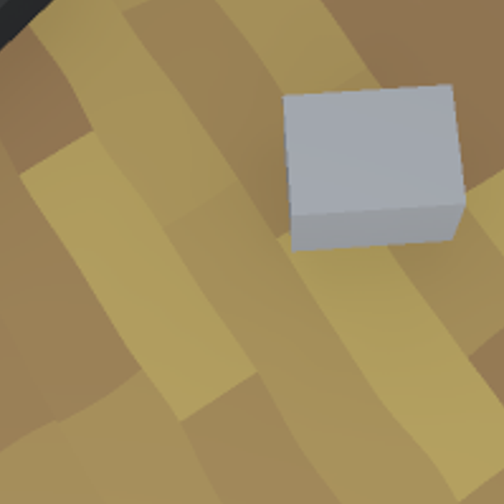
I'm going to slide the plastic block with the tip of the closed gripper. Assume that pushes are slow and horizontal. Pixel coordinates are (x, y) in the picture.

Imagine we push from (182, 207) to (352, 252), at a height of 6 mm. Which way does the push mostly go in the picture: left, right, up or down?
right

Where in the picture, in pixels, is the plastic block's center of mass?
(369, 170)

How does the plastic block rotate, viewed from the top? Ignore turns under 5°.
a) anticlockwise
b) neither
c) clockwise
a
